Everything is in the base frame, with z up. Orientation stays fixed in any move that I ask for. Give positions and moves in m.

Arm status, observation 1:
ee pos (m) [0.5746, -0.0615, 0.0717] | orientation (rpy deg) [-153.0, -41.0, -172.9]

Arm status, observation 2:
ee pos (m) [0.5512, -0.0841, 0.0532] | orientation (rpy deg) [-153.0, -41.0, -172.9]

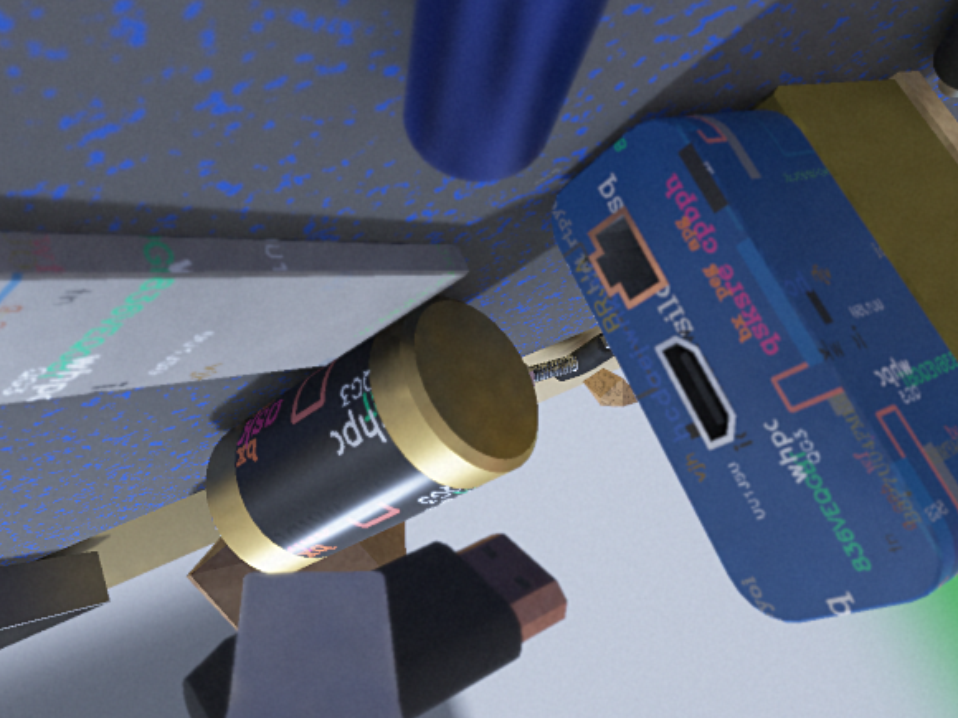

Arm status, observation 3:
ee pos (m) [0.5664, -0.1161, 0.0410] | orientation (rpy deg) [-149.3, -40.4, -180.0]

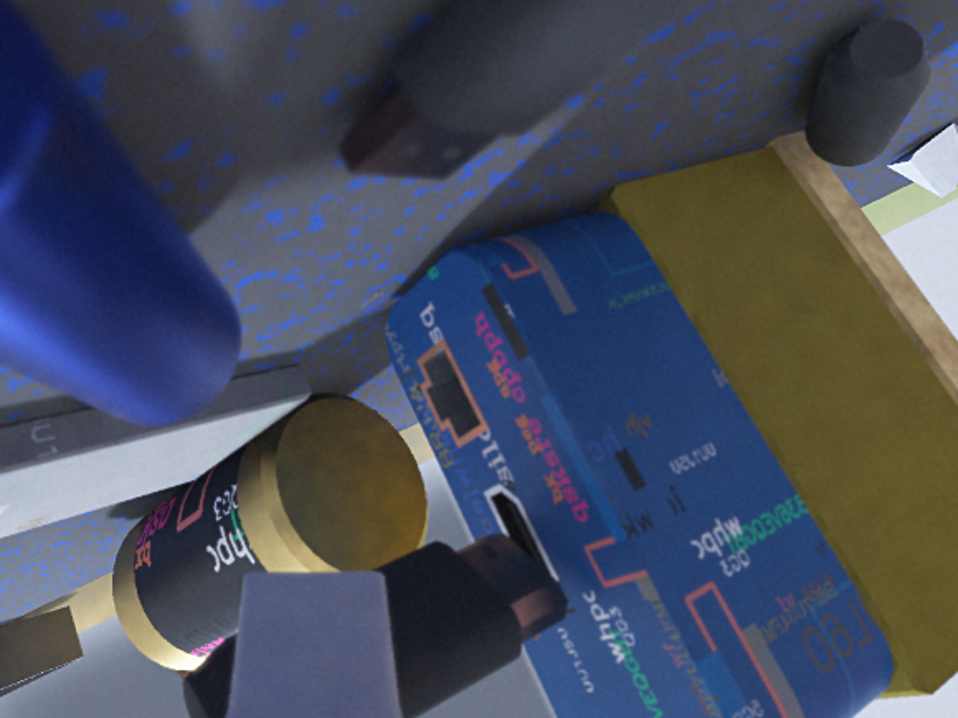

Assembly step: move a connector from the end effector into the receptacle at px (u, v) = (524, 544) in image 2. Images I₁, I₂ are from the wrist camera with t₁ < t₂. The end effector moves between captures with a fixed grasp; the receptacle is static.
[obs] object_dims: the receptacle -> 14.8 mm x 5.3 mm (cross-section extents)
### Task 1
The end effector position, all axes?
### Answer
[0.5664, -0.1161, 0.0410]
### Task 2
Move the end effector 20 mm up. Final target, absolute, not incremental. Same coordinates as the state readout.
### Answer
[0.5664, -0.1161, 0.0610]
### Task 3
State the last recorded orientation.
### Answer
[-149.3, -40.4, -180.0]
